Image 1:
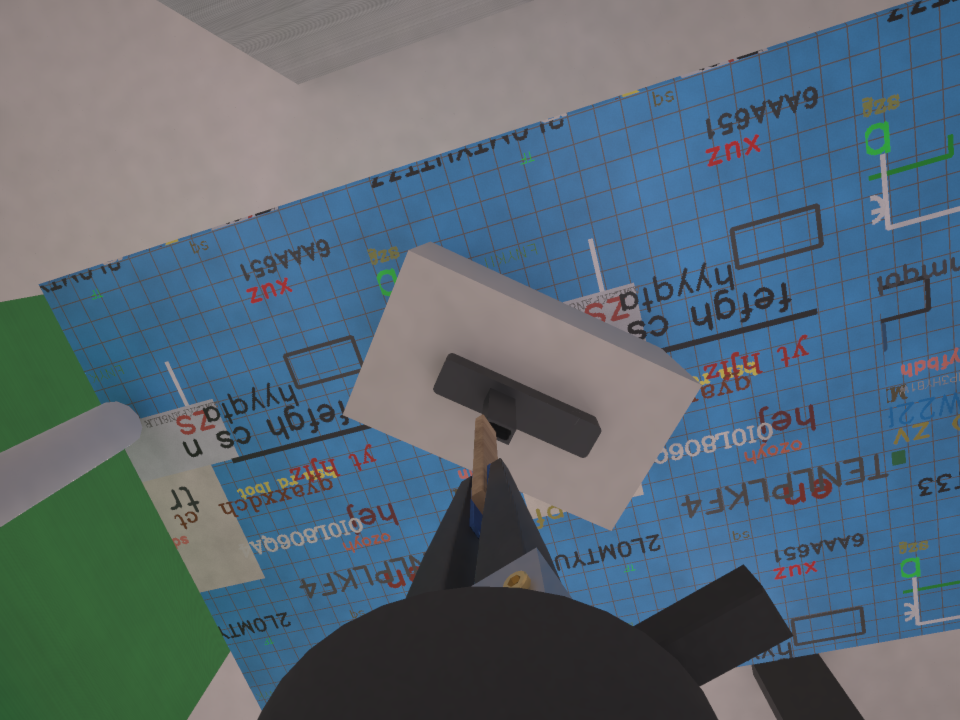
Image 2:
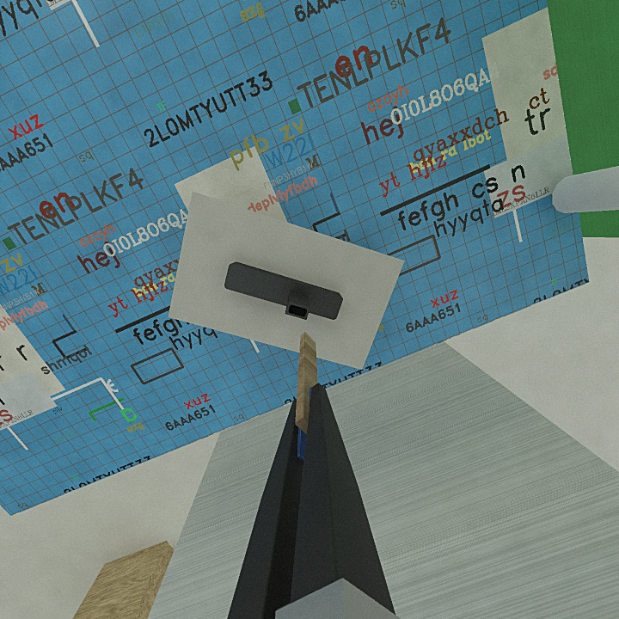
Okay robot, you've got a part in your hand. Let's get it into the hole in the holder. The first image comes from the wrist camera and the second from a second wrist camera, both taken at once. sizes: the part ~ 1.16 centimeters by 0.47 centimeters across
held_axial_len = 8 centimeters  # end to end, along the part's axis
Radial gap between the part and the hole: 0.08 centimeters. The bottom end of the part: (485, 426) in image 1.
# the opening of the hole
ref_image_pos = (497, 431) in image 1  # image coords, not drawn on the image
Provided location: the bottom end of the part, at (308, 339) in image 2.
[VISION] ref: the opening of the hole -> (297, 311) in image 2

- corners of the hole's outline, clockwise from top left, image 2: (290, 304), (307, 309), (304, 317), (287, 312)
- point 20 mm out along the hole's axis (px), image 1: (497, 448)
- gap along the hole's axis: 0.025 m
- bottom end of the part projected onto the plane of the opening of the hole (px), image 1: (487, 406)

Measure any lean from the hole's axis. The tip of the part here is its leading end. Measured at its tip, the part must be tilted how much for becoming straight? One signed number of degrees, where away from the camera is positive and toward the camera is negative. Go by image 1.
-6.1°

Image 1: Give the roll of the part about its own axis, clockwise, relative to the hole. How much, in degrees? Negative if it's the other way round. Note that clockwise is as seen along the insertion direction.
+32.0

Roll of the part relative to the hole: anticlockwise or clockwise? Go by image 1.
clockwise
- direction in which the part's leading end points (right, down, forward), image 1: [0.01, -0.18, 0.98]
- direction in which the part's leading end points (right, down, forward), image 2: [-0.01, -0.37, 0.93]
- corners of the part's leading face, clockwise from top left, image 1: (474, 419), (483, 413), (496, 433), (488, 439)

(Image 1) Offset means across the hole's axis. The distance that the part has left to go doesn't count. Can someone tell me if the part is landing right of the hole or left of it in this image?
It's landing left of it.

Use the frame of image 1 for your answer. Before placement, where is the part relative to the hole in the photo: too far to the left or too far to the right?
It's too far to the left.
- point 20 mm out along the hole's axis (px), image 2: (297, 318)
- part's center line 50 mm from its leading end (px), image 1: (486, 469)
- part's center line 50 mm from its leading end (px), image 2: (308, 384)

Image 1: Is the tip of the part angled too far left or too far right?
Too far left

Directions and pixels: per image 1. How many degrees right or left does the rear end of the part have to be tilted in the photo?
2.4° left.
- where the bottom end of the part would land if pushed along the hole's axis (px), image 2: (307, 327)

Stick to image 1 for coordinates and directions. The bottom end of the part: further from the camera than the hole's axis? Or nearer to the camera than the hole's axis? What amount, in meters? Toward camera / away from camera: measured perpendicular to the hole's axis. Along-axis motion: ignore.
nearer, 0.013 m

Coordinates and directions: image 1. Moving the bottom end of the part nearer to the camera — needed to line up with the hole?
no
